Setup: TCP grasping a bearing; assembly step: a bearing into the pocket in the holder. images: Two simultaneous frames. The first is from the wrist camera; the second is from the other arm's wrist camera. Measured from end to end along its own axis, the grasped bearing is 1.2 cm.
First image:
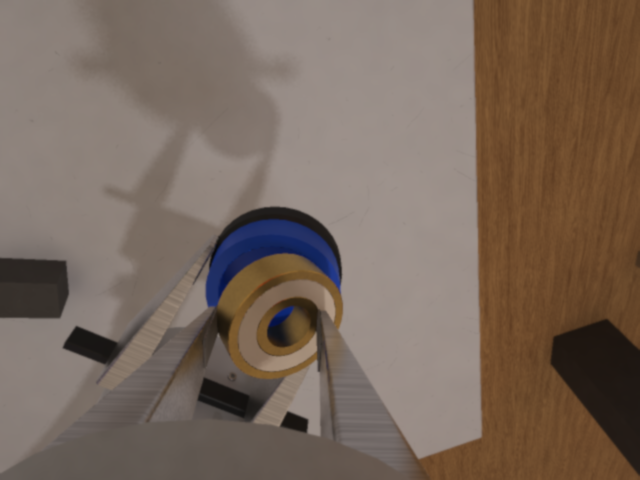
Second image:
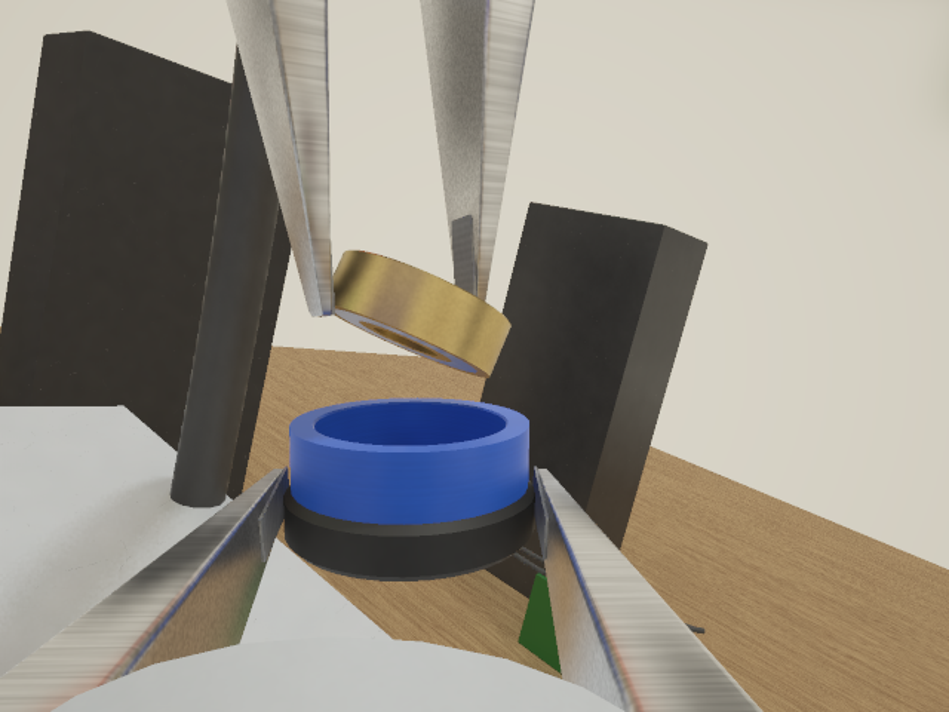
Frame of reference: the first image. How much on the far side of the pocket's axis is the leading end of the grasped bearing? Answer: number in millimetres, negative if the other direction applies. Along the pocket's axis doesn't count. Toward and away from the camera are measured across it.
-6
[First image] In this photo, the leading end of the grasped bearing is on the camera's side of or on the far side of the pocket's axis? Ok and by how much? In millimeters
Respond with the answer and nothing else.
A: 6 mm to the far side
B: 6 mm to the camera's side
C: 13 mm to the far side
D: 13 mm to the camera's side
B
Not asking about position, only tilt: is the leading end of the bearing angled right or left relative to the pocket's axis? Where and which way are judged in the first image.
left
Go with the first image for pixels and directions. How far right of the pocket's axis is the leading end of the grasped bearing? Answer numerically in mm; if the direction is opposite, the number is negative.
1
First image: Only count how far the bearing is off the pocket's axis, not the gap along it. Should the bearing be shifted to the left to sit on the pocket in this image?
Yes
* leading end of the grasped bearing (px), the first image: (274, 307)
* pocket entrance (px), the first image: (273, 295)
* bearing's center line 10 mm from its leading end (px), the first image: (286, 323)
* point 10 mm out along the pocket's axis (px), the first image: (271, 311)
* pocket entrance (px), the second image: (411, 420)
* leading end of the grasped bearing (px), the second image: (405, 342)
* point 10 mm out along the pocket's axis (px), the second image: (411, 374)
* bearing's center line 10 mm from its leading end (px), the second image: (423, 300)
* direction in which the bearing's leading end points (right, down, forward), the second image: [-0.38, 0.92, -0.12]
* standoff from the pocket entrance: 16 mm
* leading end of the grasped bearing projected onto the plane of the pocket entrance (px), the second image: (405, 414)
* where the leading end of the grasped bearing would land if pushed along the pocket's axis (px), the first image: (276, 282)
